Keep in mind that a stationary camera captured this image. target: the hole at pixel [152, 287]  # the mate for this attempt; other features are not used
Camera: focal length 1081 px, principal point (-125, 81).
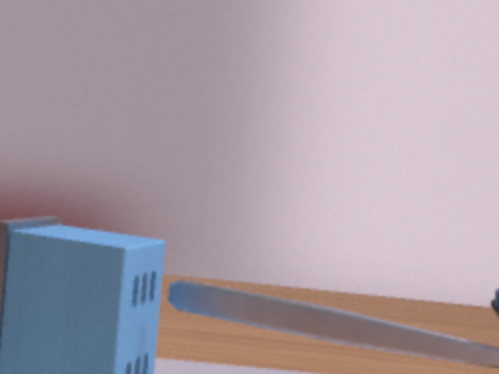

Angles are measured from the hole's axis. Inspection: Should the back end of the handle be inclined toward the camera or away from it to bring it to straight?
The back end should be inclined 6° away from the camera.
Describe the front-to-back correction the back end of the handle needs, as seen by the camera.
Leaning away from the camera
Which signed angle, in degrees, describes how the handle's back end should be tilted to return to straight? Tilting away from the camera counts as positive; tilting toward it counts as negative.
+6°
